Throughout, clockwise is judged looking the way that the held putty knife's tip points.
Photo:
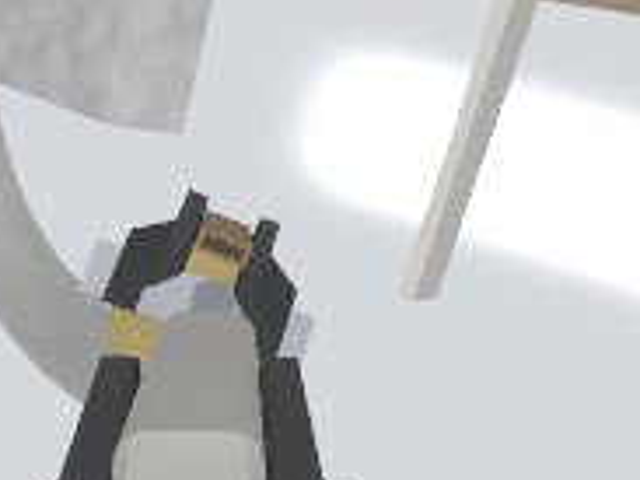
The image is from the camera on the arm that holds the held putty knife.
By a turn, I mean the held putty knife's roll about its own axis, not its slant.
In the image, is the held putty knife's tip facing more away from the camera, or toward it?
Away
